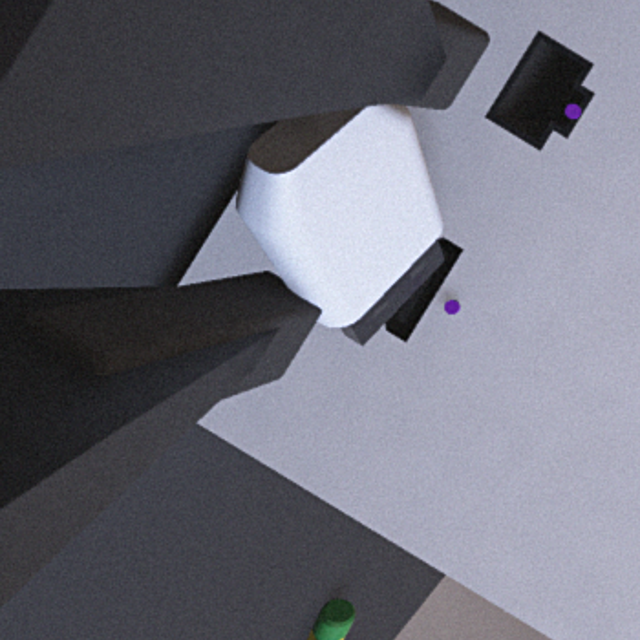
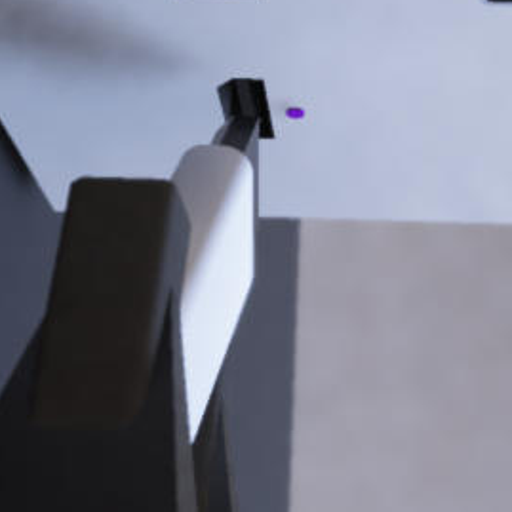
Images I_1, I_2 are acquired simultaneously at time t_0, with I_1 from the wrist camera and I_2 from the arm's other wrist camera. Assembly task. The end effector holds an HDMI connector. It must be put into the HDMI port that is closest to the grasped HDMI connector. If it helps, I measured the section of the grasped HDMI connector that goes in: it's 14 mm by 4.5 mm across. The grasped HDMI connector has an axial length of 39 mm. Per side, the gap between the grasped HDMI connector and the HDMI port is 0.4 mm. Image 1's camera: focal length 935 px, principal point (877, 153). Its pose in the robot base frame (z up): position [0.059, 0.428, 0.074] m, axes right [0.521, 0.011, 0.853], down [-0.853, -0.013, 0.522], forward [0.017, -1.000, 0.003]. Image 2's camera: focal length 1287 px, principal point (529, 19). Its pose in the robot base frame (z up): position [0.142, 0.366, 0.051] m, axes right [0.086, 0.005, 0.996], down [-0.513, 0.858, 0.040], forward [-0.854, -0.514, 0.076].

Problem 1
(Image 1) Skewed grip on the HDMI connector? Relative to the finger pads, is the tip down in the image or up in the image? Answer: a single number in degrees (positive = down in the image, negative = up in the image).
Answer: +34
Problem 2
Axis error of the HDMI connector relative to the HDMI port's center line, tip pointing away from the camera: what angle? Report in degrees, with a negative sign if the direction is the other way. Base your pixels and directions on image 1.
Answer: +23
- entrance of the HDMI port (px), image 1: (418, 286)
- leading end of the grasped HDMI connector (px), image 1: (390, 293)
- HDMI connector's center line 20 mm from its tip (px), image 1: (356, 219)
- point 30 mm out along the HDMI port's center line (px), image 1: (278, 323)
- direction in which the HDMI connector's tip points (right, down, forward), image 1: [-0.24, 0.53, 0.82]
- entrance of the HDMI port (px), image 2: (245, 109)
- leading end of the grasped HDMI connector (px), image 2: (238, 171)
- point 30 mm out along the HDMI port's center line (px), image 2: (212, 383)
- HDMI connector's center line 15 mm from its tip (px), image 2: (203, 253)
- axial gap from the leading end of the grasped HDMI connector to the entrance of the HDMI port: 7.4 mm
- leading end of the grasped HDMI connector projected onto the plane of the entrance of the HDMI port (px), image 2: (246, 109)
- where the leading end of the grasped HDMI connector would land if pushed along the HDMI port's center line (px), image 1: (418, 286)
